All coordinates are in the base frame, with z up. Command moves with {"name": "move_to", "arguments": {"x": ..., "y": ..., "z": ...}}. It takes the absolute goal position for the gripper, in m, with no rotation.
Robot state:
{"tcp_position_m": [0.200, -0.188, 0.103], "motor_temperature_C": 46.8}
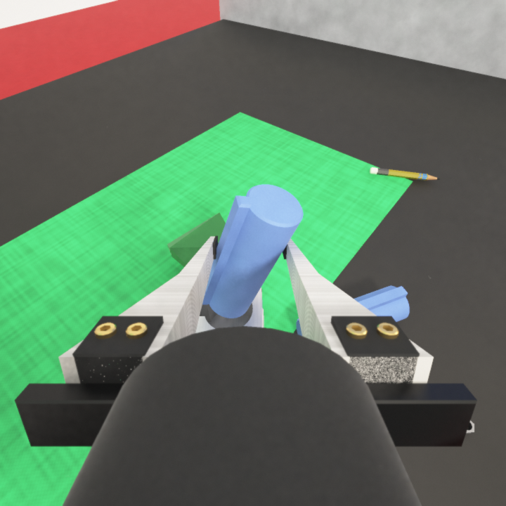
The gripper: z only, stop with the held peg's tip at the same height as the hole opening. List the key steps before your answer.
Now at [0.200, -0.188, 0.103]
Move by [0.000, 0.000, -0.005]
x: 0.200 + 0.000 = 0.200
y: -0.188 + 0.000 = -0.188
z: 0.103 - 0.005 = 0.098
=> {"name": "move_to", "arguments": {"x": 0.200, "y": -0.188, "z": 0.098}}
